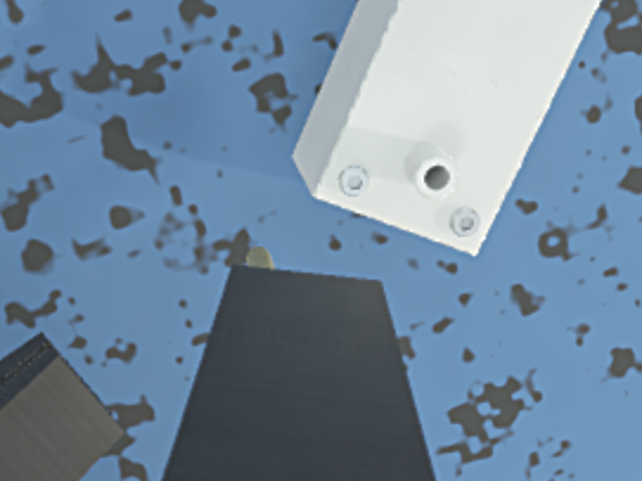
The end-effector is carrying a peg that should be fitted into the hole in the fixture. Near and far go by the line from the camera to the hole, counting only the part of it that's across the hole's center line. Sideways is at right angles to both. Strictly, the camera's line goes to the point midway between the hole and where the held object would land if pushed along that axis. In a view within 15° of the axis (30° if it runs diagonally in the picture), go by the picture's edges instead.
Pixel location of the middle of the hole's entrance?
(437, 177)
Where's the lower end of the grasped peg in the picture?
(258, 256)
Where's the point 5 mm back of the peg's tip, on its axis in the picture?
(260, 264)
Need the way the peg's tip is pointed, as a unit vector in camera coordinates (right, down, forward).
[-0.11, -0.20, 0.97]
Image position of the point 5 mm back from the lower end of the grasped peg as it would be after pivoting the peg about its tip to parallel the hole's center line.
(261, 267)
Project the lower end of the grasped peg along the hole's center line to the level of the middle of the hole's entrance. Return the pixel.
(256, 251)
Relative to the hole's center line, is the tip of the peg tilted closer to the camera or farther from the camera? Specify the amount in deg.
Farther, 6°
